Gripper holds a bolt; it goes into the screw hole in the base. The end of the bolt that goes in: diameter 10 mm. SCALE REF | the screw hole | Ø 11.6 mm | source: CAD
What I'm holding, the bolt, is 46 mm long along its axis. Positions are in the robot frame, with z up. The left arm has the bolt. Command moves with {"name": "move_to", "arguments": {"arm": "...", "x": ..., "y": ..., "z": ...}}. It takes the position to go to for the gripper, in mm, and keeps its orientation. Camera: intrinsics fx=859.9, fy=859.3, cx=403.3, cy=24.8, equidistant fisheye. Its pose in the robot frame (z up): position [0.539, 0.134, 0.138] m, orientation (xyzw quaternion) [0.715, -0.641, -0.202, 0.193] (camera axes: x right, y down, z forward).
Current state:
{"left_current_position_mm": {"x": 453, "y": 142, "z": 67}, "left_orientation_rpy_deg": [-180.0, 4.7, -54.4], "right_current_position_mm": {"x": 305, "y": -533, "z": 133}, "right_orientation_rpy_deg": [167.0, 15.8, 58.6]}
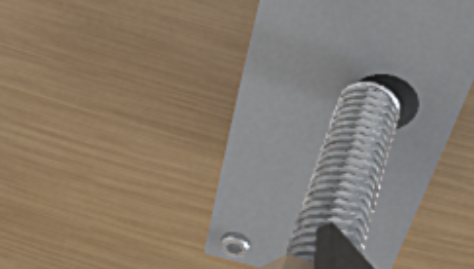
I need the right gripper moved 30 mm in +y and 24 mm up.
{"name": "move_to", "arguments": {"arm": "right", "x": 305, "y": -503, "z": 157}}
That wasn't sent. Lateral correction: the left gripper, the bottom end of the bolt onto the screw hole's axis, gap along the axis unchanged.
{"name": "move_to", "arguments": {"arm": "left", "x": 451, "y": 140, "z": 67}}
